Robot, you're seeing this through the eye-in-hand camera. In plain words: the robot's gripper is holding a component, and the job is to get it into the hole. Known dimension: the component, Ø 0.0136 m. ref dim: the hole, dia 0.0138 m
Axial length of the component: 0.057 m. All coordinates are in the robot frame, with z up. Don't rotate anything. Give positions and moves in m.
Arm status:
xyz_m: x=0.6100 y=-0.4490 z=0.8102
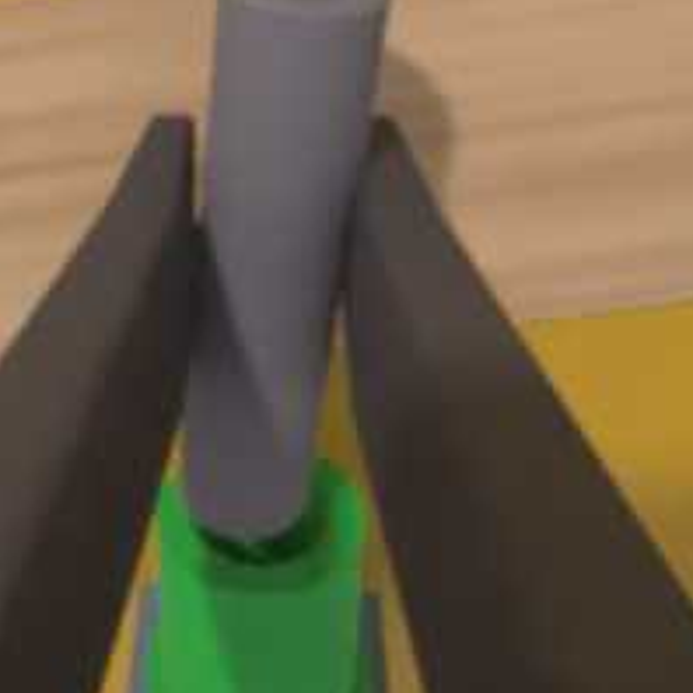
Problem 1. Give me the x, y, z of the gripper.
x=0.6100 y=-0.4490 z=0.8102
